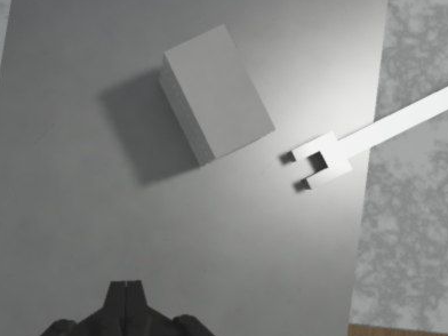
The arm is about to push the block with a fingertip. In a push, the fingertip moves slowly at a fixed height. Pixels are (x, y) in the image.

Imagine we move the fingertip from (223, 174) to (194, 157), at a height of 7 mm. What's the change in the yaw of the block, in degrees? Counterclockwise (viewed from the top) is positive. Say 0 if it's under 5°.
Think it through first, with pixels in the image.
In the image, it goes mostly left.
The center of mass is at (211, 102). Projected to the push's height, it's at (206, 110).
The push's line passes below the center of mass.
Pushing left, below the center of mass, turns it clockwise.
Answer: -21
